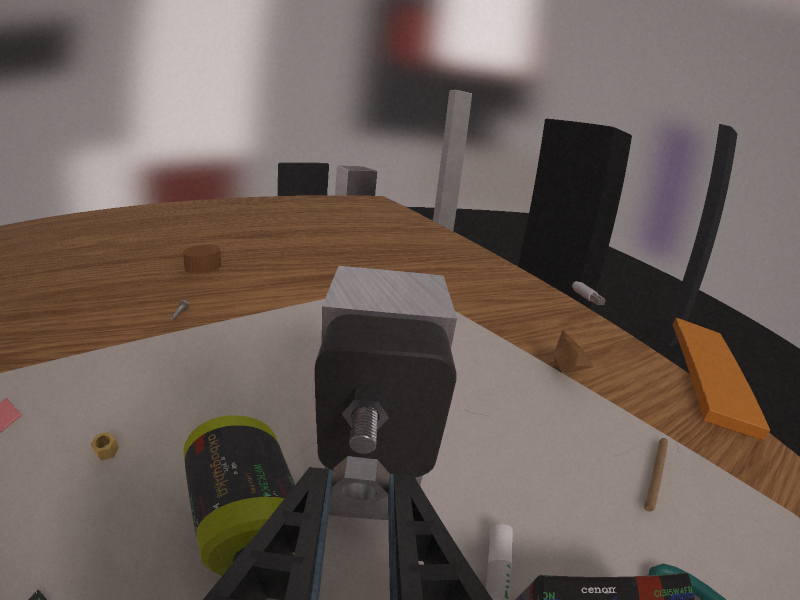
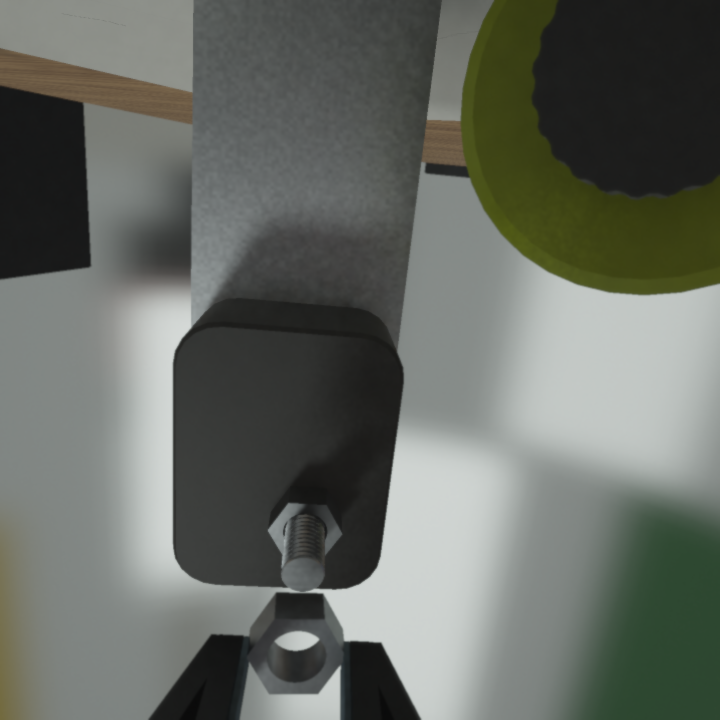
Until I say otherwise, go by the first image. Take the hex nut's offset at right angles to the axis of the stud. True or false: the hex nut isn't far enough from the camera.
True
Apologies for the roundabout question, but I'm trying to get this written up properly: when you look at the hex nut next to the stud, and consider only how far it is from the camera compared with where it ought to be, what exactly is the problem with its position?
It's too close to the camera
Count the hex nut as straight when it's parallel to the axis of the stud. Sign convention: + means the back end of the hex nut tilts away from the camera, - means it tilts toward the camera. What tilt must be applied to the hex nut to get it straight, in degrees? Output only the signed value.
-6.3
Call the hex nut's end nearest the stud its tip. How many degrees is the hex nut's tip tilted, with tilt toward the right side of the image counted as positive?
1.8°
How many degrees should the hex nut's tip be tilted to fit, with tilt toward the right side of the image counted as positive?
-1.8°
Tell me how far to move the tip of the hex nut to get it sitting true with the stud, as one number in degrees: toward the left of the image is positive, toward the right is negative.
1.8°
